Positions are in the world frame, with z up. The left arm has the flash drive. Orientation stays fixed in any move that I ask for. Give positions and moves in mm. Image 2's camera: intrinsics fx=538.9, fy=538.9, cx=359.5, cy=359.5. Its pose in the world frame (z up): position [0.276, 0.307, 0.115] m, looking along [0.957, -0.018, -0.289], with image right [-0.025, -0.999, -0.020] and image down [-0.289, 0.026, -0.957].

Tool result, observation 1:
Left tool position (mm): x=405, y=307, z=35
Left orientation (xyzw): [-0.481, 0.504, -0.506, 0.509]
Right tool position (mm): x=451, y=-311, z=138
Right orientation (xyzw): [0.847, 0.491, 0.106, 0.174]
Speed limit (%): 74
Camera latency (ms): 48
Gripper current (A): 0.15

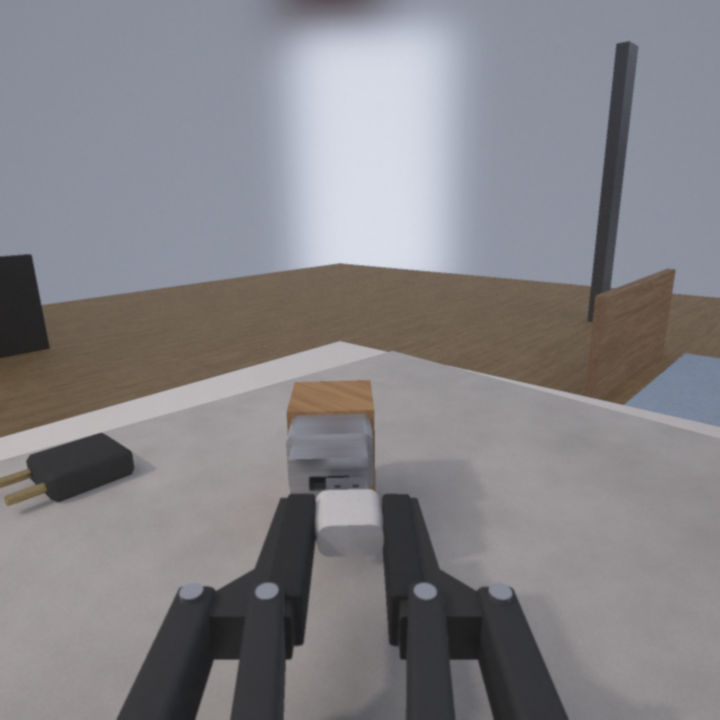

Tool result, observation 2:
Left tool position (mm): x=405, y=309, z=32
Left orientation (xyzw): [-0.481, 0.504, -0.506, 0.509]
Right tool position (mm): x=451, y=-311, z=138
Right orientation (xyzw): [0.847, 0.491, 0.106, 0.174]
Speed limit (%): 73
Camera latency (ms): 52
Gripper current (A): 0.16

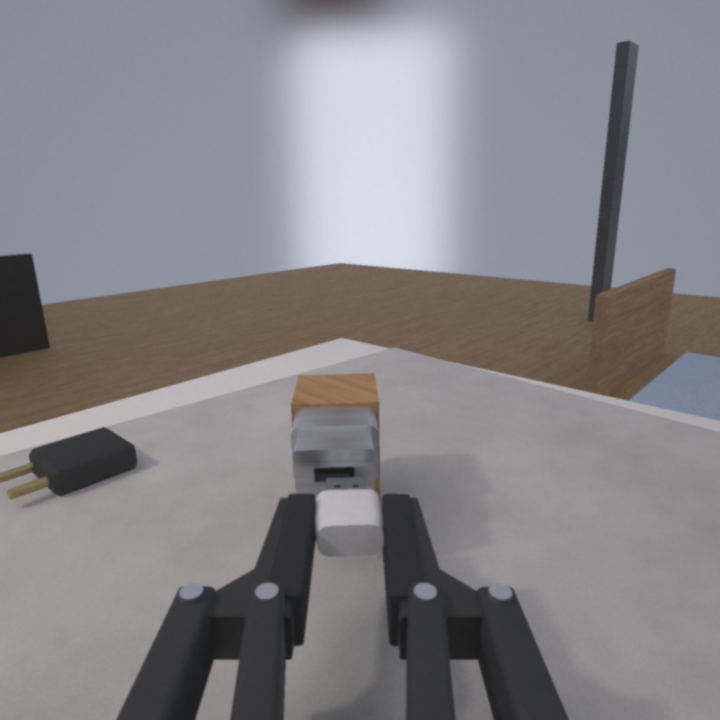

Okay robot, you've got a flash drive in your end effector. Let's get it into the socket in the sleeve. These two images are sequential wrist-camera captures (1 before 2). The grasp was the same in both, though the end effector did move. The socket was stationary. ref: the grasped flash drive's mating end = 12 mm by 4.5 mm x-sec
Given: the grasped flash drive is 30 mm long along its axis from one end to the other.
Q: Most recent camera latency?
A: 52 ms

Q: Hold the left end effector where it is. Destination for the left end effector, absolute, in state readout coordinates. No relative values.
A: x=405, y=309, z=32
